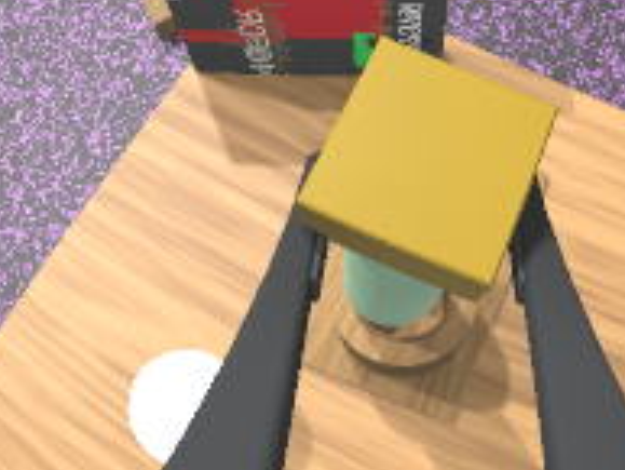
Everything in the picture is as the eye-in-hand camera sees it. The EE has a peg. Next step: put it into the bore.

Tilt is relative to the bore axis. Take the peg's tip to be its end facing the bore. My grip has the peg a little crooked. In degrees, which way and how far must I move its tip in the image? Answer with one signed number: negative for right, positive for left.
-3°
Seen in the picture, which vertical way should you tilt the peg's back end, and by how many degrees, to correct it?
Up, 3°
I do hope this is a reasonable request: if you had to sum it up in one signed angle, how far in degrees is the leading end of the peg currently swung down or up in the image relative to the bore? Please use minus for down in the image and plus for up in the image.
+3°
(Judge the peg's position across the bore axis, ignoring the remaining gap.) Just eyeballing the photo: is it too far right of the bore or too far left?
It's too far left.
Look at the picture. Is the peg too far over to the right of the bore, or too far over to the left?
left
